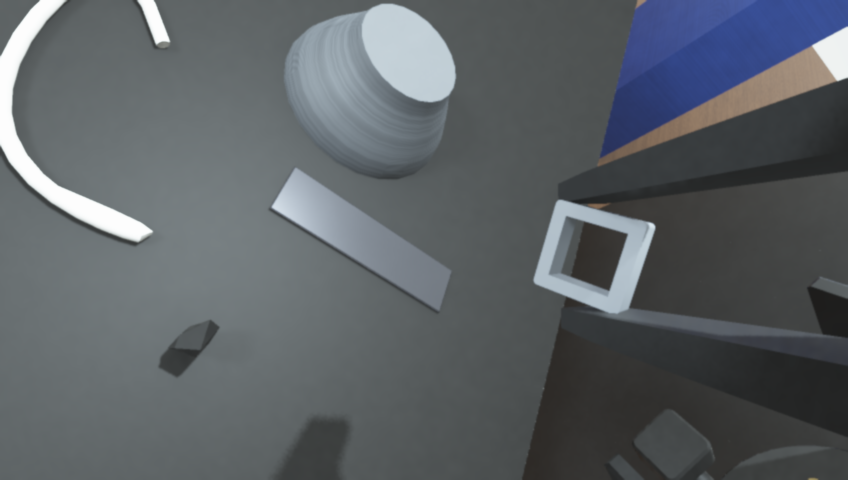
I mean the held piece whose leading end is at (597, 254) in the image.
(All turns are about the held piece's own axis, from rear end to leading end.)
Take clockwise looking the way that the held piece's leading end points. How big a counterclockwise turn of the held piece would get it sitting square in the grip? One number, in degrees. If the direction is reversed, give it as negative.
19
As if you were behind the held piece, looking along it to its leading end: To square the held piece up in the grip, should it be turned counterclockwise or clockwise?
Counterclockwise
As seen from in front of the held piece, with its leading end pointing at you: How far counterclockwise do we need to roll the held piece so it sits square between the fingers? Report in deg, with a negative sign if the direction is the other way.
-19
